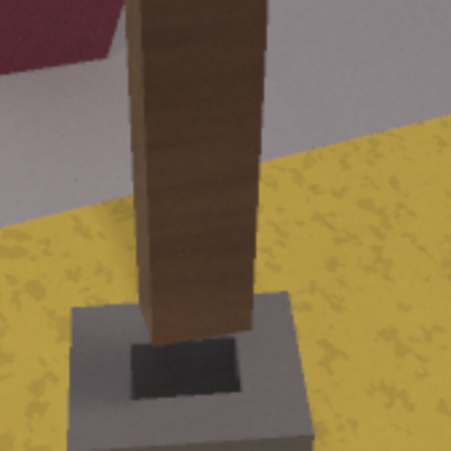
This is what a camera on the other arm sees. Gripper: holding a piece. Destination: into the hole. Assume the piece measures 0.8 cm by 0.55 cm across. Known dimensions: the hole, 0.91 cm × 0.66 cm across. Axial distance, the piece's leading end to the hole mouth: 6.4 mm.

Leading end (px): (194, 317)
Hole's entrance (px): (184, 366)
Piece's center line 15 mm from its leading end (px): (194, 155)
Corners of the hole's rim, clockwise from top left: (130, 343), (234, 335), (241, 390), (131, 398)
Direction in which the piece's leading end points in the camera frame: [0.03, 0.71, 0.70]
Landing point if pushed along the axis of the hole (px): (197, 373)
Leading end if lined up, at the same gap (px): (180, 310)

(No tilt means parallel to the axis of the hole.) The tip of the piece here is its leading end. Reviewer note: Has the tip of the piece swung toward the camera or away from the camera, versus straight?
The tip has swung 2° toward the camera.

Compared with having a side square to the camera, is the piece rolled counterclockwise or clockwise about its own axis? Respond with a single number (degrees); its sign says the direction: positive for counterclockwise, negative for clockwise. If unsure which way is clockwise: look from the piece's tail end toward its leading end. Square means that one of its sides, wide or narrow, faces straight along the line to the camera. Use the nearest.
14

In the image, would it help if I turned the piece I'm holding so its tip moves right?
Yes

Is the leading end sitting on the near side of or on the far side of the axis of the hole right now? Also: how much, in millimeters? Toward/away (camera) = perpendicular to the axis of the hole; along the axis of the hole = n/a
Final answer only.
1 mm to the near side

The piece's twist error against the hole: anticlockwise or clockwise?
The twist error is anticlockwise.

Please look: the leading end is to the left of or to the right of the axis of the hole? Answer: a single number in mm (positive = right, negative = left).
1

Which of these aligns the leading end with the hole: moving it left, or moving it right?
Left
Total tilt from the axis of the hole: 3 deg
